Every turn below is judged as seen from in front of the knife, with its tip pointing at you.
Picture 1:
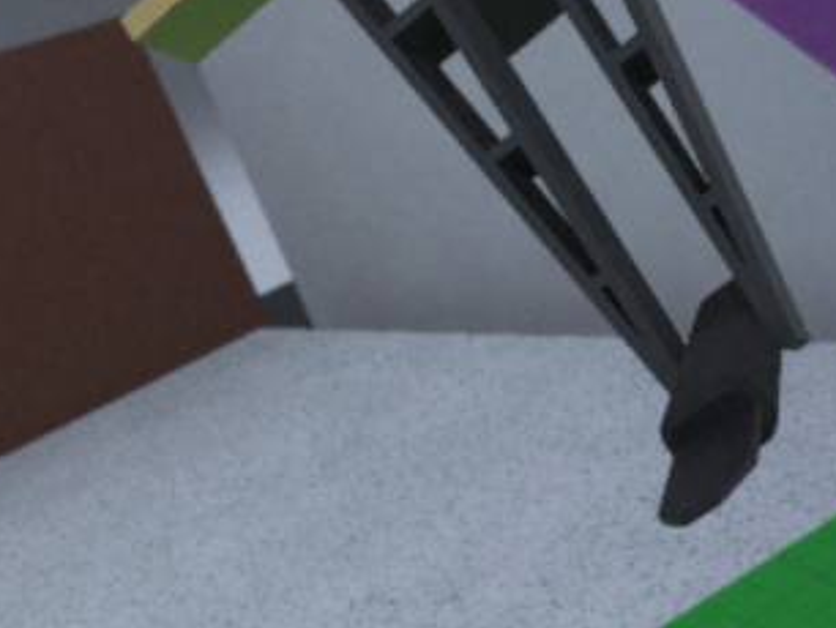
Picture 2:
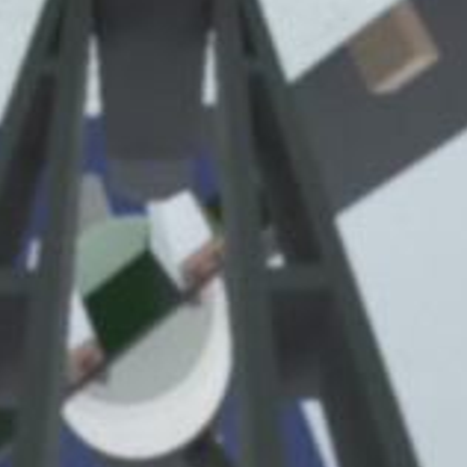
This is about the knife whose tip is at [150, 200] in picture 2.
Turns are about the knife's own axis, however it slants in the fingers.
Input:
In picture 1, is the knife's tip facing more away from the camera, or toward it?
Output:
Toward
